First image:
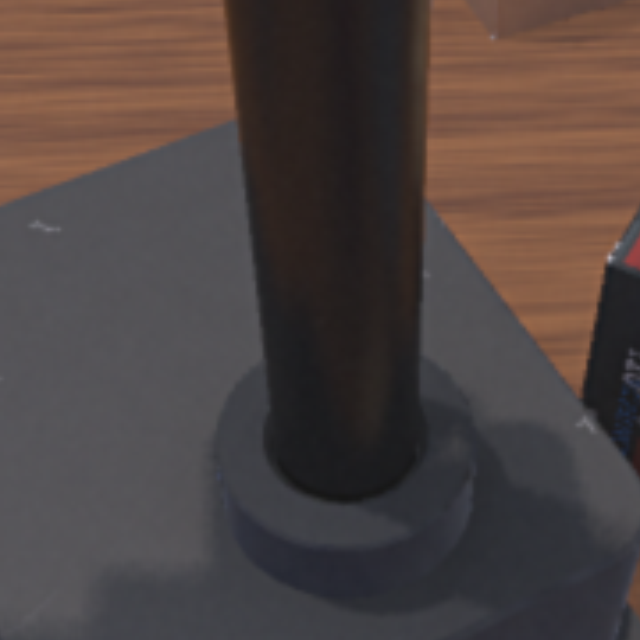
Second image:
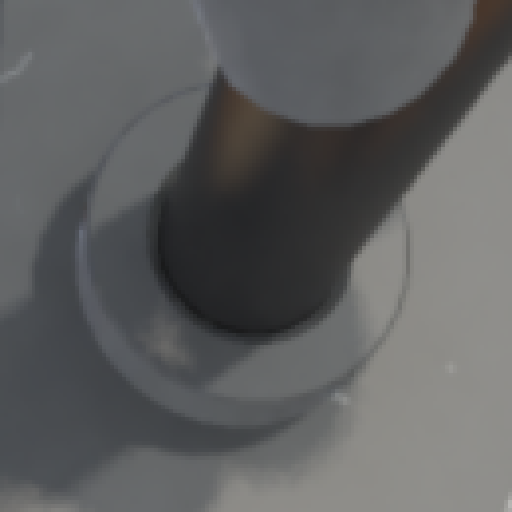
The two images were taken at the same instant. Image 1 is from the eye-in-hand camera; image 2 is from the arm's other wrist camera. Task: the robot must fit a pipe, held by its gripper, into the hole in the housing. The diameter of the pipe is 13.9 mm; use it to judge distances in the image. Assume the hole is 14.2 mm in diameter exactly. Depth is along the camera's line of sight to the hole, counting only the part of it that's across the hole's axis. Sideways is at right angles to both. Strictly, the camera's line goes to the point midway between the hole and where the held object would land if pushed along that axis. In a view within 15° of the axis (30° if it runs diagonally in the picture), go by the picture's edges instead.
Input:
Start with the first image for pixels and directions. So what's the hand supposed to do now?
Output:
It's lined up and straight, so slide it straight in.
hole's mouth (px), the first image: [345, 434]
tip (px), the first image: [345, 433]
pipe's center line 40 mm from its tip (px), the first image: [332, 127]
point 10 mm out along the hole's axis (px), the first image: [343, 371]
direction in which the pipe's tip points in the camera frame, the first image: [0.02, 0.60, 0.80]
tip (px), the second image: [252, 241]
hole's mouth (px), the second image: [251, 241]
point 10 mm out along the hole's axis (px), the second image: [272, 205]
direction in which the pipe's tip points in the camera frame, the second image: [-0.30, 0.06, 0.95]
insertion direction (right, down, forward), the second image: [-0.30, 0.06, 0.95]
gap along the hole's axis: 0 mm
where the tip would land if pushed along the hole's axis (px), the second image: [252, 241]
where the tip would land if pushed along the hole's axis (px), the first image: [345, 434]
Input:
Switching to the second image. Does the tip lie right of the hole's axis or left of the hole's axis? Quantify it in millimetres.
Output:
0 mm
